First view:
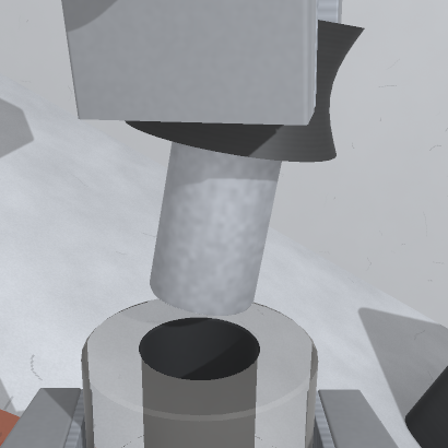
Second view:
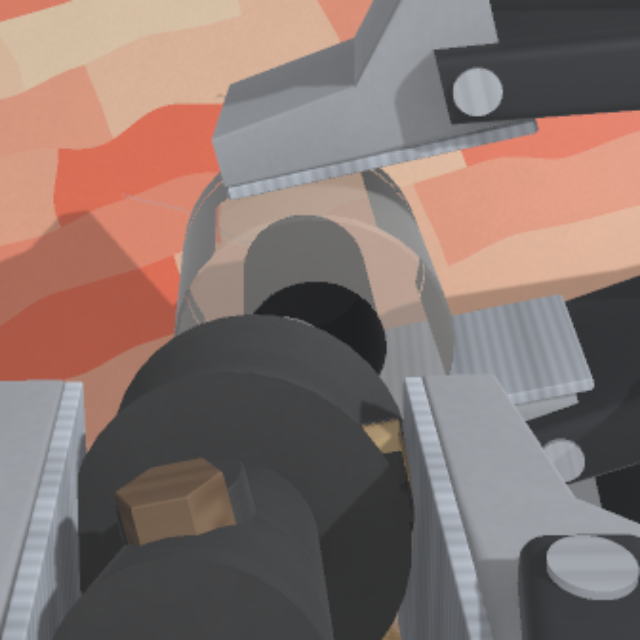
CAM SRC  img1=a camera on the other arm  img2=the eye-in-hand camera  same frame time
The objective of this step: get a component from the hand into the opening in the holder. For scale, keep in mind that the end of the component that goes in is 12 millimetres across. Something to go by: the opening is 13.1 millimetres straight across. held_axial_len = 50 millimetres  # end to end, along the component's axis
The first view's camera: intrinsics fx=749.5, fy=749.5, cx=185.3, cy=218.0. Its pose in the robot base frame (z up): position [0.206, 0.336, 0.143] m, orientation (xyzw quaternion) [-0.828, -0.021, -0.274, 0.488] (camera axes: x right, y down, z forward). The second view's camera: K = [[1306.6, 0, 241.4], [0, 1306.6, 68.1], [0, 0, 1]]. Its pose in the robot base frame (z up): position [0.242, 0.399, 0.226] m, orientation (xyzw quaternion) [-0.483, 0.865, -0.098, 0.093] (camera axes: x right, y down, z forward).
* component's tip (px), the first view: (200, 294)
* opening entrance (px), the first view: (199, 346)
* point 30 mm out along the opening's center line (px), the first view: (199, 79)
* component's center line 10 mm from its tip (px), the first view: (216, 210)
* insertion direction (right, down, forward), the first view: [0.01, 0.93, 0.36]
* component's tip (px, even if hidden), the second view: (282, 379)
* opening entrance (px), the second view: (314, 349)
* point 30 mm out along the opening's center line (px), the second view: (339, 536)
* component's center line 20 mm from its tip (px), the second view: (257, 469)
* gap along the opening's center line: 4.9 mm
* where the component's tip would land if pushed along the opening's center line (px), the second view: (280, 355)
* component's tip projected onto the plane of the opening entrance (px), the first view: (200, 332)
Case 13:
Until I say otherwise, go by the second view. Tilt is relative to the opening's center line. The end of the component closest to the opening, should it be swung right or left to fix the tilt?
It should be swung left.
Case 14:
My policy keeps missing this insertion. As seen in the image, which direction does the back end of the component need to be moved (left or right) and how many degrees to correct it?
Right, 7 degrees
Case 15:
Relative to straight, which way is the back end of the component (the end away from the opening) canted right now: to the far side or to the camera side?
Camera side
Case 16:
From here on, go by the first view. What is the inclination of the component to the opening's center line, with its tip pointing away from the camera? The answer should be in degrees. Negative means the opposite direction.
-5
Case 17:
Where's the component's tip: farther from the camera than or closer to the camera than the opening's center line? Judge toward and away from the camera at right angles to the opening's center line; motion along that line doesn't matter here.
farther
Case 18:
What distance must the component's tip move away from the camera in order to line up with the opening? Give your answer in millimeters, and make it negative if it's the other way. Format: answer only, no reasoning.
-3.2
